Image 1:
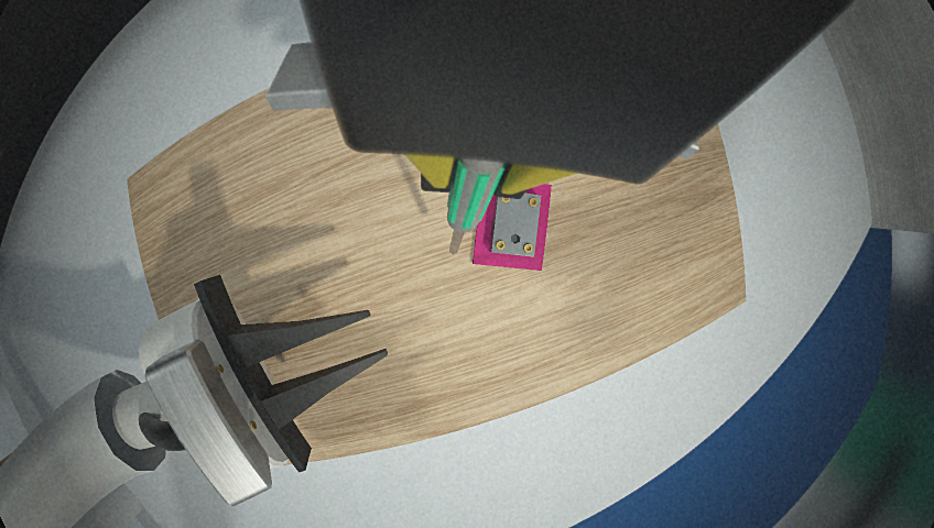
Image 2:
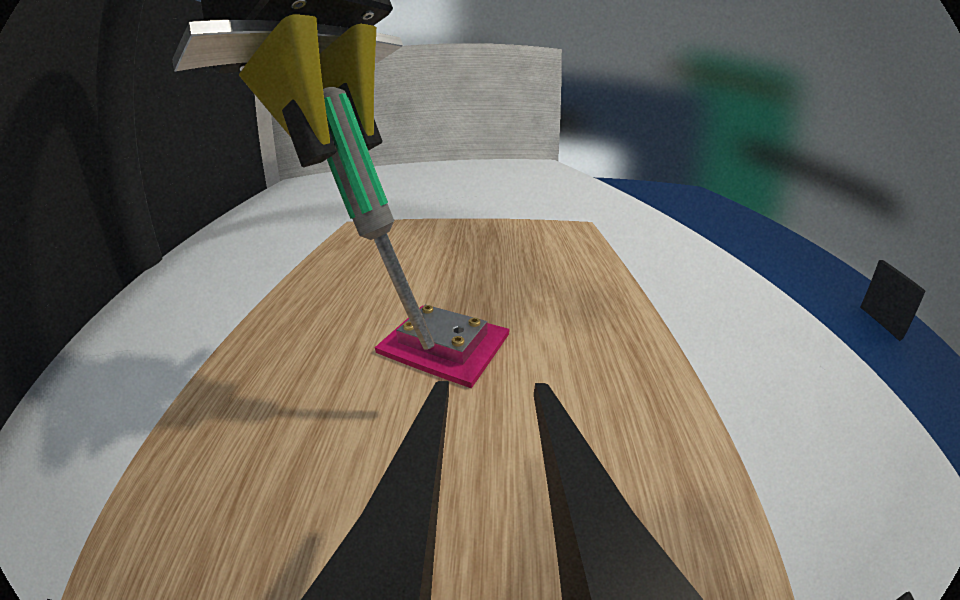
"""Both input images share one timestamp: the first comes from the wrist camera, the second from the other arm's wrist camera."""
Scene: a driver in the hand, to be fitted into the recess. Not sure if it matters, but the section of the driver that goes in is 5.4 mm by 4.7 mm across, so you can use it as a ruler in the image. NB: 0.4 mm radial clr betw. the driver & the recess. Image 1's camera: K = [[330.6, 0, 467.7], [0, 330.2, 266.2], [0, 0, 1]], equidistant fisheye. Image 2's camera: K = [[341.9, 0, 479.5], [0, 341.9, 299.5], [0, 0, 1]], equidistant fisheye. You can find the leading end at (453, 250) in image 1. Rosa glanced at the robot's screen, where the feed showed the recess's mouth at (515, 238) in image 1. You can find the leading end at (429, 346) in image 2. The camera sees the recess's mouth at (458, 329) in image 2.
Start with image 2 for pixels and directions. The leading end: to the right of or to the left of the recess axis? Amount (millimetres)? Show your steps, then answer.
Leading end at (429, 346), recess at (458, 329)
Gap along the axis ≈ 22.2 mm
Pushed straight in, it lands at (434, 384)
Its miss has a component of 28.4 px to the left
Scale that way ≈ 2.01 px/mm
Offset = 28.4 / 2.01 = 14.1 mm
=> left, 14.1 mm

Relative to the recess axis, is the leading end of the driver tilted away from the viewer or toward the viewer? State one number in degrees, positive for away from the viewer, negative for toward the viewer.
-11

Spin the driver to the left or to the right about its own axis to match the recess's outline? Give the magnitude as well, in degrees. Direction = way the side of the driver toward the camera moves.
Can't tell exactly from this view: somewhere between 12° left and 20° right. A closer look or another angle would help.

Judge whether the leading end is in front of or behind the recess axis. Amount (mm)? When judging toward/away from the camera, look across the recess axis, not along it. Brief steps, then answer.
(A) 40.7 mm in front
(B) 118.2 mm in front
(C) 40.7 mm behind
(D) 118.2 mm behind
Image 2: leading end at (429, 346), recess at (458, 329)
Image 1: leading end at (453, 250), recess at (515, 238)
Let g be the gap along the axis, d the offset away from image 2's camera, and s the offset to the right in image 2
s ≈ -14.1 mm
In image 2 it looks -6.3 mm out along the axis: 0.81 g + 0.59 d + 0.03 s = -6.3
In image 1 it looks -34.3 mm out along the axis: 0.25 g + 0.78 d + 0.58 s = -34.3
Solving: g = 22.4 mm, d = -40.7 mm
=> A
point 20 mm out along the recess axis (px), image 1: (523, 240)
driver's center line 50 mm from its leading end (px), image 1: (462, 219)
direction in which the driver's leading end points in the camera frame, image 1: [-0.12, 0.23, 0.97]
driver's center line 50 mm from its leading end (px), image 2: (378, 233)
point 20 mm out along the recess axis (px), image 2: (456, 298)
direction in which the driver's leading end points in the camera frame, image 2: [0.33, 0.87, 0.36]
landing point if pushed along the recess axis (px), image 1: (451, 247)

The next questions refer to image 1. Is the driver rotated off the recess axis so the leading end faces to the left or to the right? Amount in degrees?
left, 2°

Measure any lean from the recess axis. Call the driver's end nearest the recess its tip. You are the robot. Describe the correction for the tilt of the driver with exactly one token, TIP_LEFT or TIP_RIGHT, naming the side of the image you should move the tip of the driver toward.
TIP_RIGHT
